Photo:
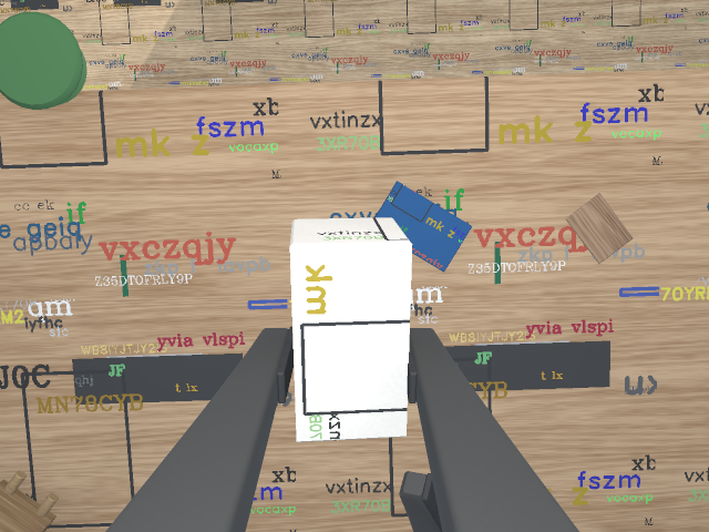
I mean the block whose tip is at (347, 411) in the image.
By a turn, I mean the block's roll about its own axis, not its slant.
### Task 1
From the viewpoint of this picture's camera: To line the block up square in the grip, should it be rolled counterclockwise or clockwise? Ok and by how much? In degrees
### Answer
Clockwise, 5 degrees
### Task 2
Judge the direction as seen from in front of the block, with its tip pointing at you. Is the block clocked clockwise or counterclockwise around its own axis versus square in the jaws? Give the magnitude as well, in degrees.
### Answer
Clockwise, 5 degrees
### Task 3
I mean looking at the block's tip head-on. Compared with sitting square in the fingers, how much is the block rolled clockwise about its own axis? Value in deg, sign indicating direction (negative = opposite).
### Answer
5
